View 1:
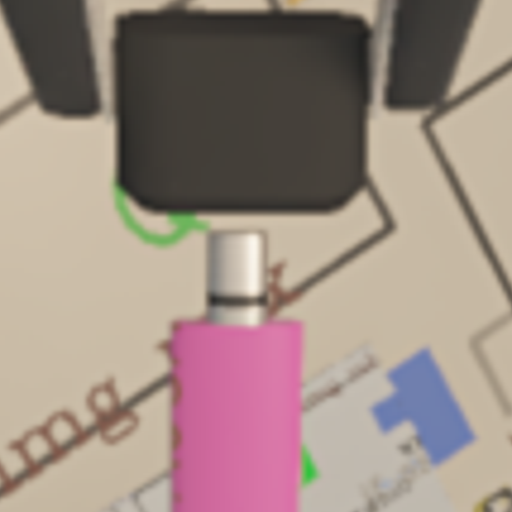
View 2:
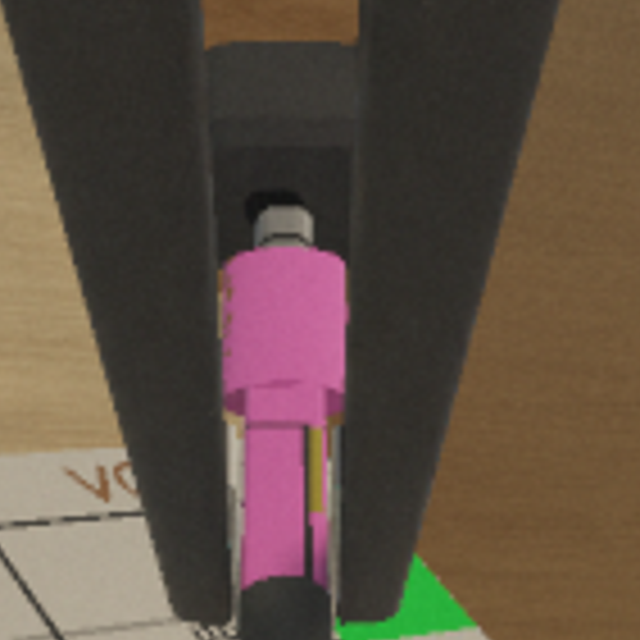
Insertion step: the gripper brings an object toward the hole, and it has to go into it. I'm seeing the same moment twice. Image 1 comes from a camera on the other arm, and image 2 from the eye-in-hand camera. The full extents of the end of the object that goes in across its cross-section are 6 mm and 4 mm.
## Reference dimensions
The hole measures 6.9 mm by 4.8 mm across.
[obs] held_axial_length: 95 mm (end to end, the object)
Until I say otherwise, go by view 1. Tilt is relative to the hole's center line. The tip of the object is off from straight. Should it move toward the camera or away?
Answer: toward
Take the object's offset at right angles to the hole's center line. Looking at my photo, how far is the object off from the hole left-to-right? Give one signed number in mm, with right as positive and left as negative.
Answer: +1.2 mm
